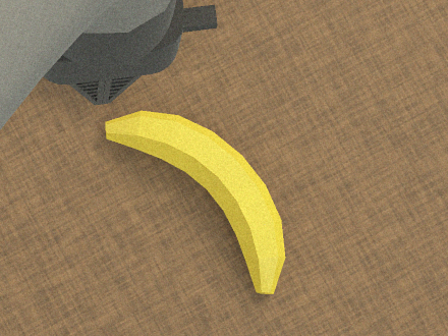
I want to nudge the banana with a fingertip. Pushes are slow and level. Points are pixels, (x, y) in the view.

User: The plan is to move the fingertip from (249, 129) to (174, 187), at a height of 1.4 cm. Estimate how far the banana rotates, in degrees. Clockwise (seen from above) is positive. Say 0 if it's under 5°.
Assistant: -37
